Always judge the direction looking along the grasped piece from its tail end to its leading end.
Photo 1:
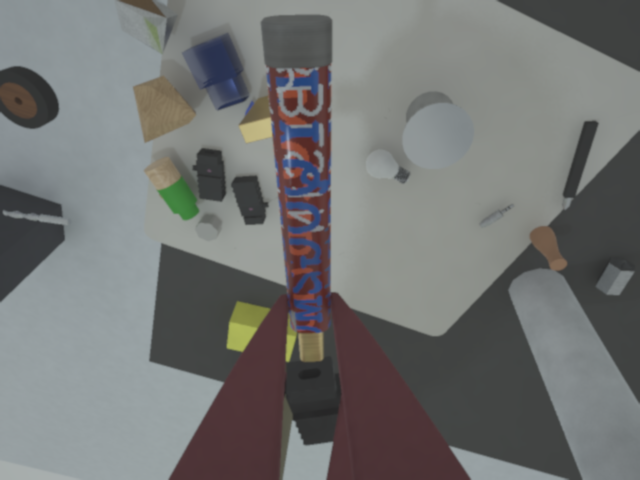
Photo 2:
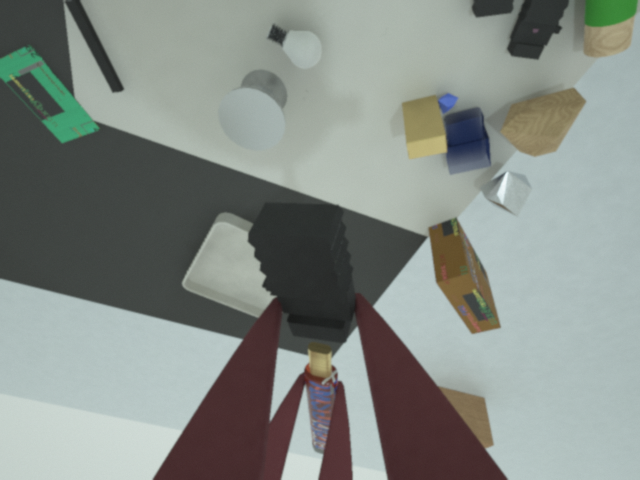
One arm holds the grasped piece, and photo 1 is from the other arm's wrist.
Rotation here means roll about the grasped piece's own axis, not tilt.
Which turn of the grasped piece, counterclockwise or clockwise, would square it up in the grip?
counterclockwise
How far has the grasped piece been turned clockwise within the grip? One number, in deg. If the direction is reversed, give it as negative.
+17.5
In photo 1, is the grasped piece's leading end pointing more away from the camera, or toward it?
toward
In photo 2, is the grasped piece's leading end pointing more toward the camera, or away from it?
away
